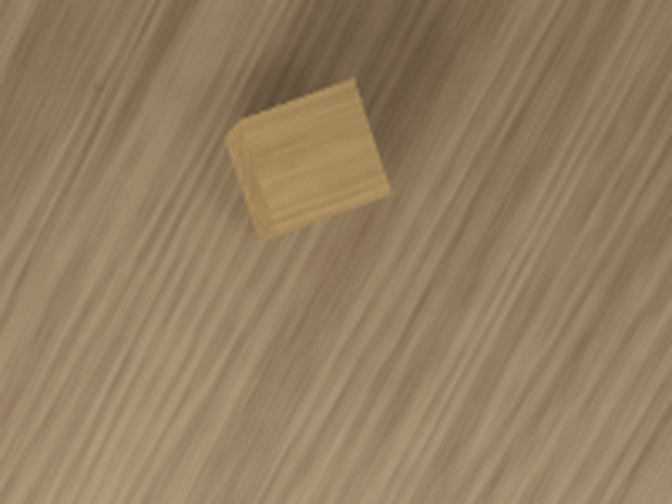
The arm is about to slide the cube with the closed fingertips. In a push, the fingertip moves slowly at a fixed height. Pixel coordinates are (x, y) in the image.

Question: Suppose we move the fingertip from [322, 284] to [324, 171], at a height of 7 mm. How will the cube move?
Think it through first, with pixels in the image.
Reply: In the image, it goes mostly up.
The center of mass is at [304, 164]. Projected to the push's height, it's at [298, 167].
The push's line passes right of the center of mass.
Pushing up, right of the center of mass, turns it counterclockwise.
Answer: It slides, and turns counterclockwise by about 25° (seen from above).
